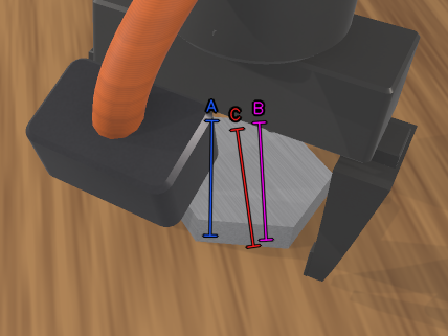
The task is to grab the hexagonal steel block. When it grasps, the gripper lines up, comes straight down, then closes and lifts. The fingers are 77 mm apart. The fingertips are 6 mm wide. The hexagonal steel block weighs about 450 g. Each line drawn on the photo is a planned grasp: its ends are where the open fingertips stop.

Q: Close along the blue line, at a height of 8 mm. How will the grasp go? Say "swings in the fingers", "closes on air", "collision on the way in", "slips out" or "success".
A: success
